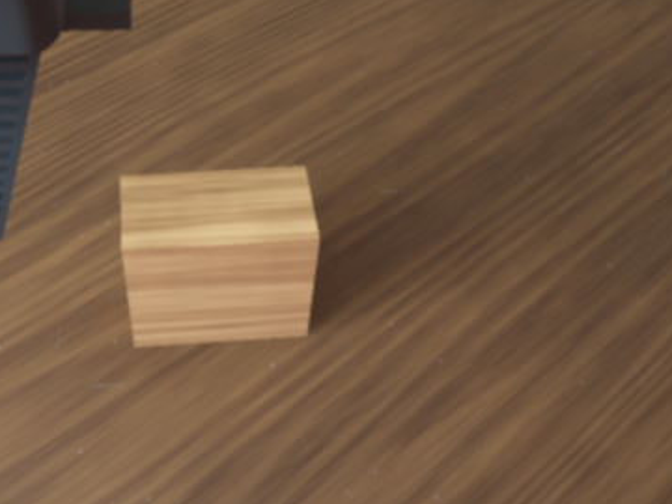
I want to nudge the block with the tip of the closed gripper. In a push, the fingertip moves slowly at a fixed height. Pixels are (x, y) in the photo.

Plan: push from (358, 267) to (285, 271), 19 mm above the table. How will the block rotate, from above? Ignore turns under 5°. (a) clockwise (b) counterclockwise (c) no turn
c
